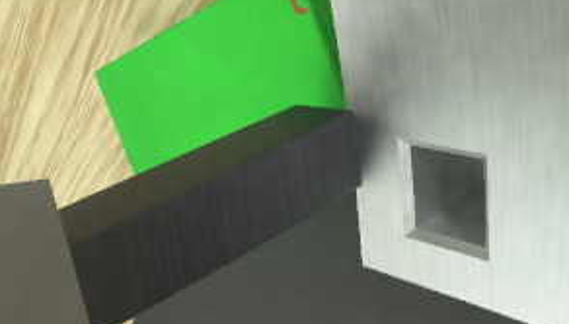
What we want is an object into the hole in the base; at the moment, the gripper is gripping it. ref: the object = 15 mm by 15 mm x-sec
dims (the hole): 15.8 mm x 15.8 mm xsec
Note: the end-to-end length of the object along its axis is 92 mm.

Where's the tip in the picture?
(327, 145)
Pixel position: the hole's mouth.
(443, 198)
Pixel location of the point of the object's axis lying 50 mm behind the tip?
(133, 243)
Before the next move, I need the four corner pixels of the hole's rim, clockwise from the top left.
(404, 147), (479, 162), (481, 251), (410, 230)
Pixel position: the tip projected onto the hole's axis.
(440, 200)
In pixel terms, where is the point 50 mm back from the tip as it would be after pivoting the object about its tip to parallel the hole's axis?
(114, 241)
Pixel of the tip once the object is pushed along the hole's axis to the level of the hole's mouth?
(330, 143)
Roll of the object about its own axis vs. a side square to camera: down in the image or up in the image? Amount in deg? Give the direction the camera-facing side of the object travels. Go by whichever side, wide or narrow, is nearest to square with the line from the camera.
Down, 27 degrees
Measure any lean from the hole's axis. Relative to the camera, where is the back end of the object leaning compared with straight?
Toward the camera
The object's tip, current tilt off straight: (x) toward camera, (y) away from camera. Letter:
y
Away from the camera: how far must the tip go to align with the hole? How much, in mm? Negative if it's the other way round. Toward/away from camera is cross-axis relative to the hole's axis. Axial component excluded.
-19.8
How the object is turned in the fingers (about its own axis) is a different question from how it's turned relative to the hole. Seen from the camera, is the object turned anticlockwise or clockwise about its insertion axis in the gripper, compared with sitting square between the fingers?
Anticlockwise
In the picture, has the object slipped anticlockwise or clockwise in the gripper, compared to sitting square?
anticlockwise
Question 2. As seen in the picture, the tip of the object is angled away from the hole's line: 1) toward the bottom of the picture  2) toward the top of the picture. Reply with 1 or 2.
2
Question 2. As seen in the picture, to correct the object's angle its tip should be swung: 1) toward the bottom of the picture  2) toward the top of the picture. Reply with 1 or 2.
1
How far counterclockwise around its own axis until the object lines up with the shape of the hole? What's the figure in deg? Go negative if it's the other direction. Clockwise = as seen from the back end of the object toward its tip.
0
